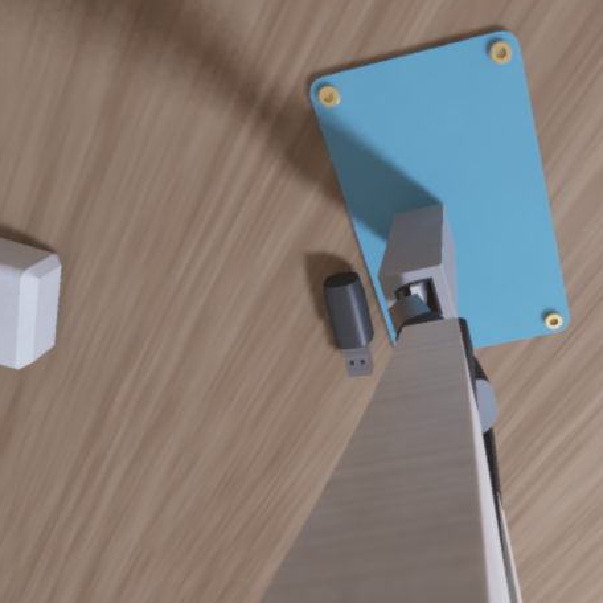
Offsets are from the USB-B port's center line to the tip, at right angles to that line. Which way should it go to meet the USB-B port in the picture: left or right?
Right

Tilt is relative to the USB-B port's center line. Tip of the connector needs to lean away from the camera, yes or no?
No

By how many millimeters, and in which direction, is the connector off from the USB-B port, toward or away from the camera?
0.8 mm away from the camera

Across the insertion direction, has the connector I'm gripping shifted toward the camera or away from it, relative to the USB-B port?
It has shifted away from the camera.

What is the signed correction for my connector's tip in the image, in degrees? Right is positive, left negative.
21°

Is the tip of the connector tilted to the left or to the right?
The tip is tilted to the left.
